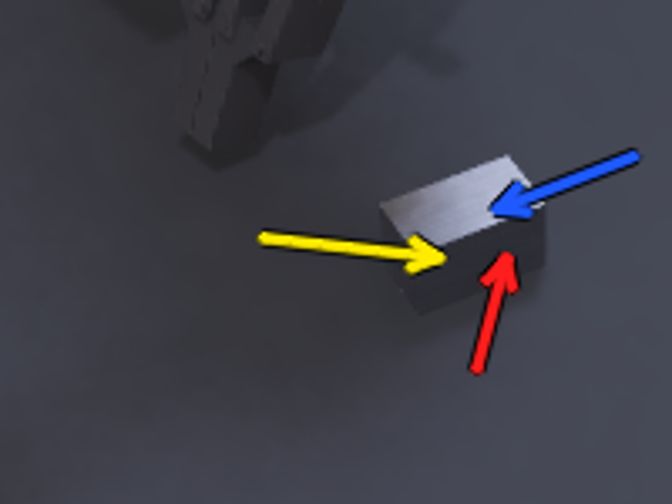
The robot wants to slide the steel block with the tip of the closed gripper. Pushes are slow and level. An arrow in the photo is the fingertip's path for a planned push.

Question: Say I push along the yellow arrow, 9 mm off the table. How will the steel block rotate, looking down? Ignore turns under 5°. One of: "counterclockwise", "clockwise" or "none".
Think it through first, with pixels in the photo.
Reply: The push goes from [263, 238] to [438, 257].
In the photo, it goes mostly right.
The center of mass is at [463, 235]. Projected to the push's height, it's at [464, 243].
The push's line passes below the center of mass.
Pushing right, below the center of mass, turns it counterclockwise.
Answer: counterclockwise
